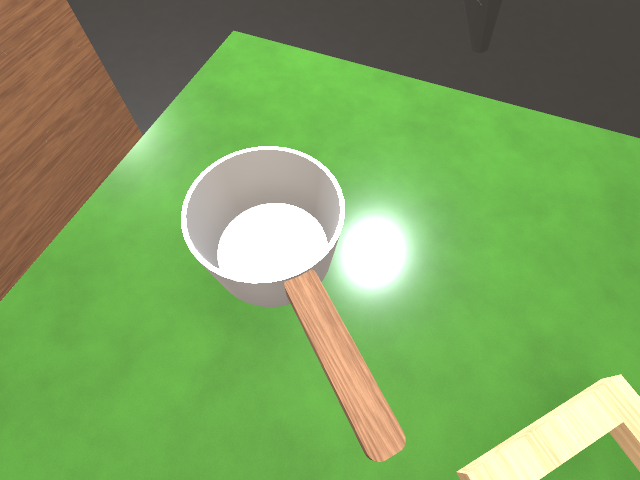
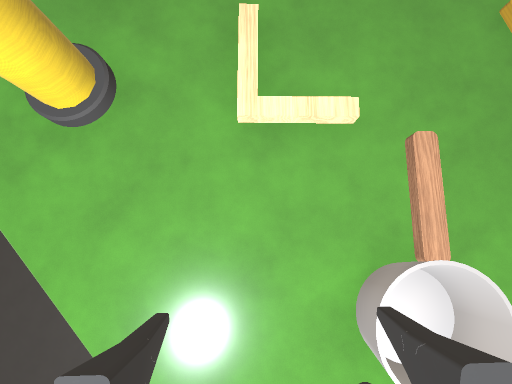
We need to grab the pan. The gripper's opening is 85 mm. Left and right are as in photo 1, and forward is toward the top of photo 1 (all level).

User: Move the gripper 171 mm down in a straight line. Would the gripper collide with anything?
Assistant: No.
